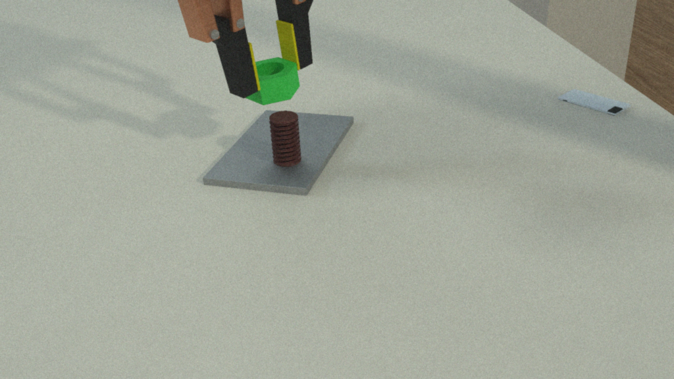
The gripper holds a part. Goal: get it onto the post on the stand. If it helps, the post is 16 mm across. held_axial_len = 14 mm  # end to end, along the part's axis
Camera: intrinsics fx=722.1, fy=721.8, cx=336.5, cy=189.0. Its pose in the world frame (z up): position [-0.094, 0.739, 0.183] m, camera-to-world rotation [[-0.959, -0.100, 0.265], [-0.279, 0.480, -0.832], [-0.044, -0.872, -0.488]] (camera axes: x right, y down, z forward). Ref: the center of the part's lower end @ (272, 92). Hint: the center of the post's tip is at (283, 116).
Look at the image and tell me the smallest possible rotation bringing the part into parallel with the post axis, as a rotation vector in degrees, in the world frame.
[5, -3, 0]

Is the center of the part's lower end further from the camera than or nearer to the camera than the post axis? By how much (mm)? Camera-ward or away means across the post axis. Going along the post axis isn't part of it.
5 mm further

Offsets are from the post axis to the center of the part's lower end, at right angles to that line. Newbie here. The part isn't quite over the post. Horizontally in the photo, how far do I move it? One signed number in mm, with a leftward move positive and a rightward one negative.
-4 mm

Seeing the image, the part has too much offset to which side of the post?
The left

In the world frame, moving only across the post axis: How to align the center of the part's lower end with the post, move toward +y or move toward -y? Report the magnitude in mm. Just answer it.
3 mm +y

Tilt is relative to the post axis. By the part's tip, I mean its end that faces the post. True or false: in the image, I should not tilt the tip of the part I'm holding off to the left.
False

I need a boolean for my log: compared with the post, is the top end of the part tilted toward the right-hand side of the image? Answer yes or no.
no

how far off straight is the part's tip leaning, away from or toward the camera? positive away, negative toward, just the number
+4°

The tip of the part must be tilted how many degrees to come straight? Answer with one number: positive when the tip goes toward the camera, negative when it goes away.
+4°

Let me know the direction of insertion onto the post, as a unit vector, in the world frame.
[0.00, 0.00, -1.00]

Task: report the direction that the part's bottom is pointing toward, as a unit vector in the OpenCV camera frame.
[0.12, 0.83, 0.55]

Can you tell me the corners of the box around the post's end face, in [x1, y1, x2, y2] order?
[269, 110, 297, 121]

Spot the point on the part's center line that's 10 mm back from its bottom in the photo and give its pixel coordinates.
(269, 75)

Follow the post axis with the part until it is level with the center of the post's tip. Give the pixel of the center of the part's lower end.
(274, 112)
